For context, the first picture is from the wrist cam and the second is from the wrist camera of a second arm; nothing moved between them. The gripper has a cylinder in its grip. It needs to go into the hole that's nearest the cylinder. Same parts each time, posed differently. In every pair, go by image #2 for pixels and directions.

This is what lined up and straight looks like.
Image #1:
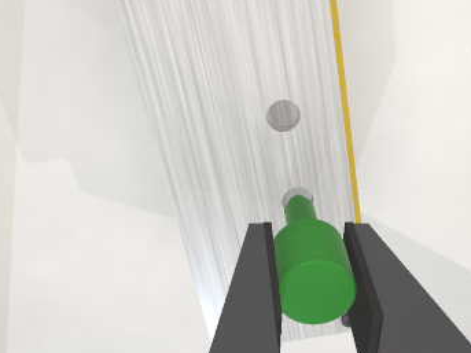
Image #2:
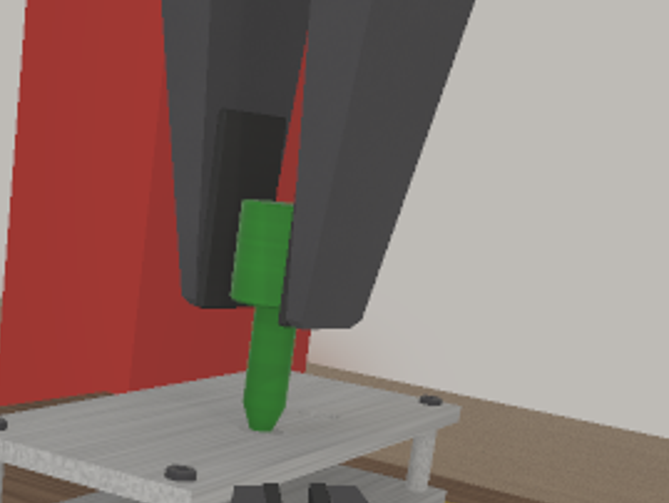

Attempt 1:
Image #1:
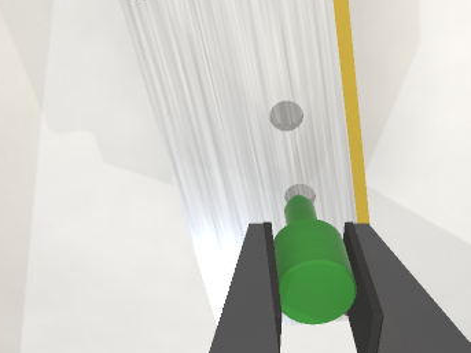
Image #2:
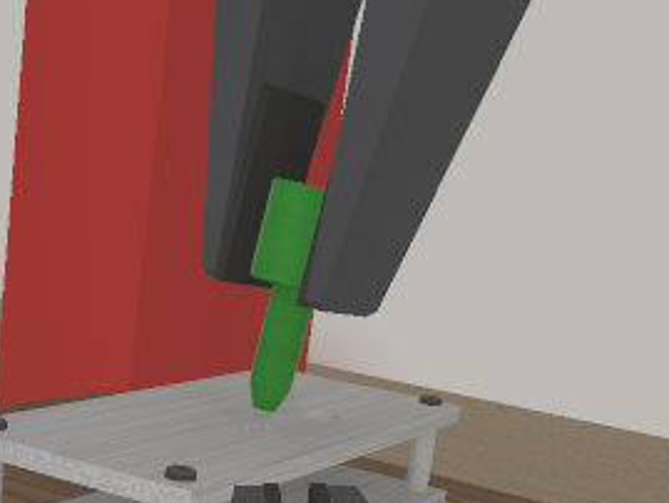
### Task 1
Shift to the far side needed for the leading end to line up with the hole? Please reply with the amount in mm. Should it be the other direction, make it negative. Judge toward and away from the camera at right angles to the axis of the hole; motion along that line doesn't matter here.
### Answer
-1.3
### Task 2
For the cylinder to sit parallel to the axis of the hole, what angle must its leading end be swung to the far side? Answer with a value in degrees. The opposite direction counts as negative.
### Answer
1
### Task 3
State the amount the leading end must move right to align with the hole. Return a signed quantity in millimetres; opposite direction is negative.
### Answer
-0.1
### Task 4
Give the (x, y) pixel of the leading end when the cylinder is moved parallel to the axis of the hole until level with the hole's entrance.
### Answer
(261, 428)

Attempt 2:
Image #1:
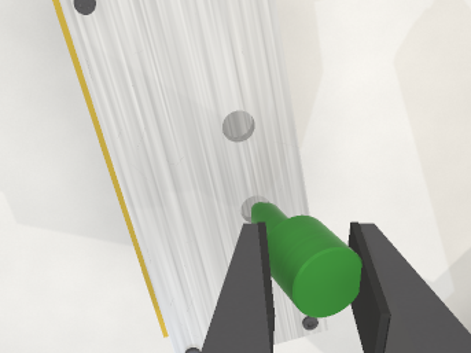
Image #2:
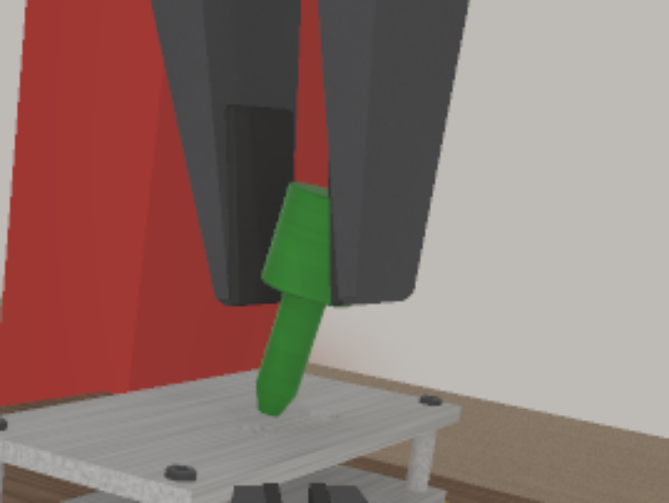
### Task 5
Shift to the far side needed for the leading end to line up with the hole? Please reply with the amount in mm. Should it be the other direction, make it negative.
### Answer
-1.4
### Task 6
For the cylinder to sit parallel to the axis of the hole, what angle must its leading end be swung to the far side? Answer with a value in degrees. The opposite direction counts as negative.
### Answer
-4
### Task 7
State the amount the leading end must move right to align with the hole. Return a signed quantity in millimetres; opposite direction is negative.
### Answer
-1.1
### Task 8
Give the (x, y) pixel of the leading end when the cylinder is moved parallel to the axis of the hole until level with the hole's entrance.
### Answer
(266, 429)
